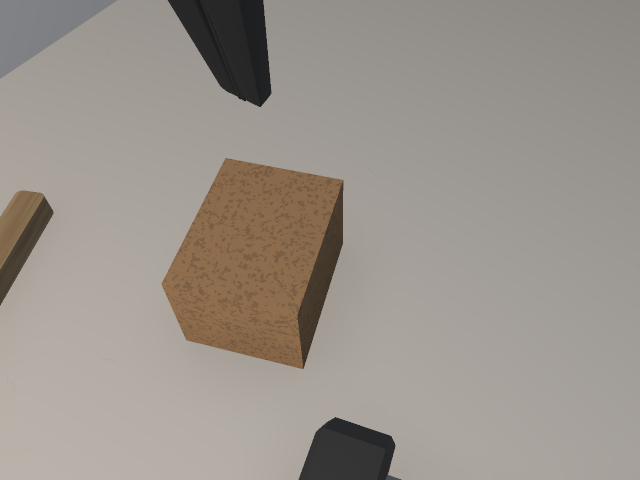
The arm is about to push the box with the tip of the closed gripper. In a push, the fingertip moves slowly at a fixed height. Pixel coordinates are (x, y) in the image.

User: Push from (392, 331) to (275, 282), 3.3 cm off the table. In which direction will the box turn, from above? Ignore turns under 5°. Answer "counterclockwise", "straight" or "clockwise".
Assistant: clockwise
